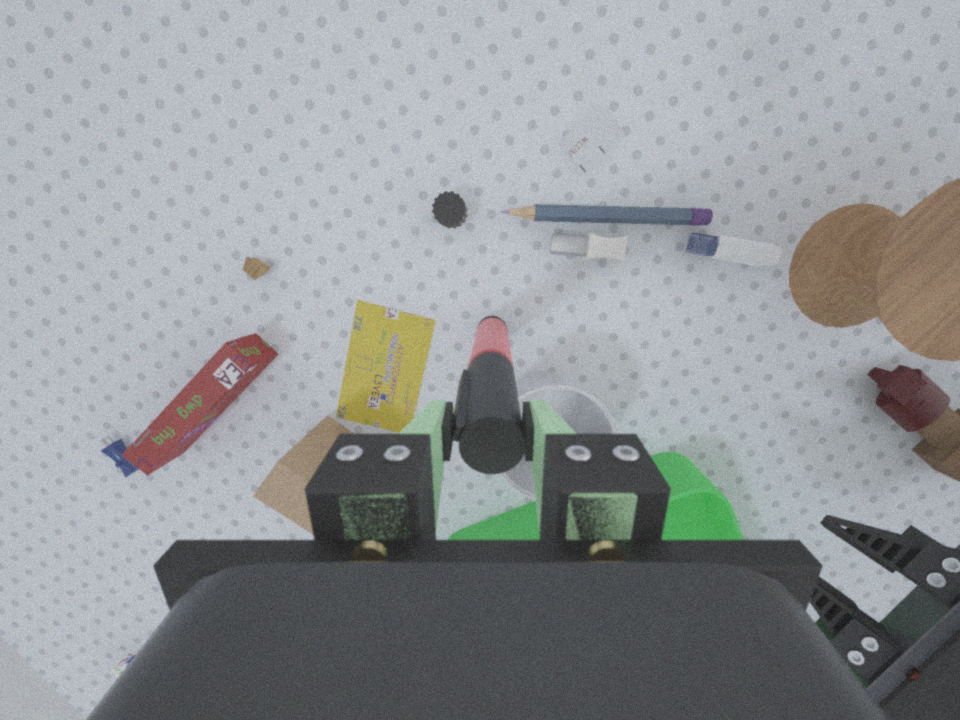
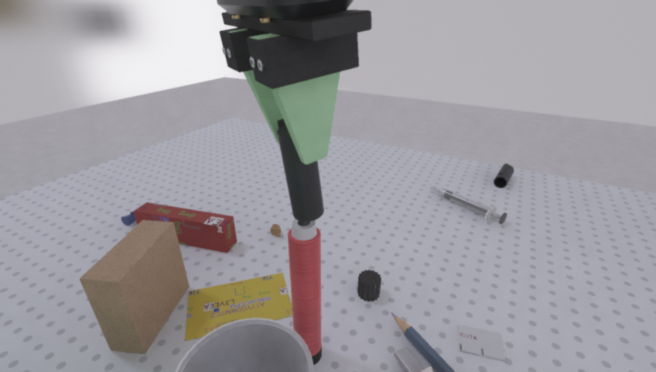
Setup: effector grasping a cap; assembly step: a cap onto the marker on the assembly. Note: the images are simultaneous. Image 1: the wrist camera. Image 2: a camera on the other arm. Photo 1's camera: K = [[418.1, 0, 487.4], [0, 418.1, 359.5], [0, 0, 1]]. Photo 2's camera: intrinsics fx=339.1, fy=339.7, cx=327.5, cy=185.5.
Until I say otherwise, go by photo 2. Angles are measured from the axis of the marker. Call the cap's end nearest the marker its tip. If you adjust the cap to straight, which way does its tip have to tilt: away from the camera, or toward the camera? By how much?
Toward the camera, 4 degrees

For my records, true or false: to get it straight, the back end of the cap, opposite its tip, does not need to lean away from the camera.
False

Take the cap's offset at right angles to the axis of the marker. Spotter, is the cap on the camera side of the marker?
No

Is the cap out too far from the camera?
Yes

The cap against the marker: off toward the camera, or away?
away

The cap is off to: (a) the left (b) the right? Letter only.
b

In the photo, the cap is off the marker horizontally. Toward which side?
The right side

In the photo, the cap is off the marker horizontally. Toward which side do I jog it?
The left side

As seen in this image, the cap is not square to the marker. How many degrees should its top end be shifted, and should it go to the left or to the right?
6 degrees, to the right

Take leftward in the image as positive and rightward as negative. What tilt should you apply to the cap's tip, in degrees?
6°
